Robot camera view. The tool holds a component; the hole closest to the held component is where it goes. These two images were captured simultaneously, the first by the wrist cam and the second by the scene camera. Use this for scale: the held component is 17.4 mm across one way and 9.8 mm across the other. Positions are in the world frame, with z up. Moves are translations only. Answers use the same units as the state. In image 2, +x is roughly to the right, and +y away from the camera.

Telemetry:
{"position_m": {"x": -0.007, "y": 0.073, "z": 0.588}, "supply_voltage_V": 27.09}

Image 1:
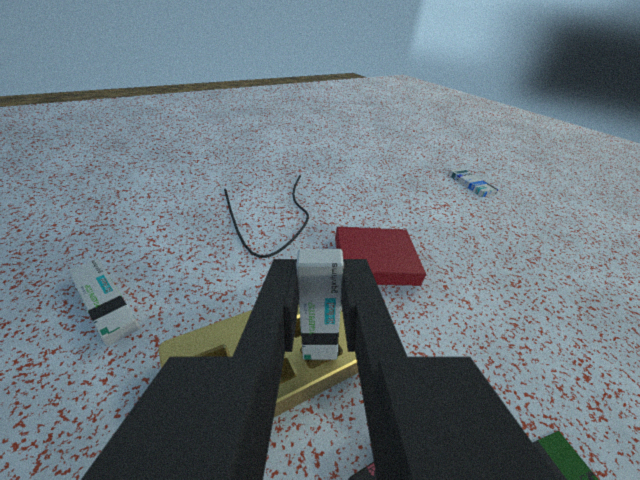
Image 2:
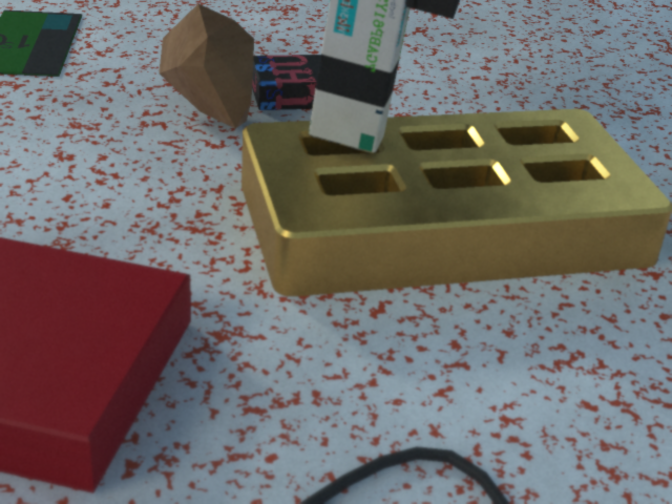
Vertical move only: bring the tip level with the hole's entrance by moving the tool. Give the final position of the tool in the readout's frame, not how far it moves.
{"x": -0.007, "y": 0.073, "z": 0.587}

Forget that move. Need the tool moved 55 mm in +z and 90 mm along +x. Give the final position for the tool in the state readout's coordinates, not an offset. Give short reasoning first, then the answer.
Now at {"x": -0.007, "y": 0.073, "z": 0.588}
Move by {"x": 0.090, "y": 0.000, "z": 0.055}
x: -0.007 + 0.090 = 0.083
y: 0.073 + 0.000 = 0.073
z: 0.588 + 0.055 = 0.643
Answer: {"x": 0.083, "y": 0.073, "z": 0.643}

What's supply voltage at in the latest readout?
27.09 V
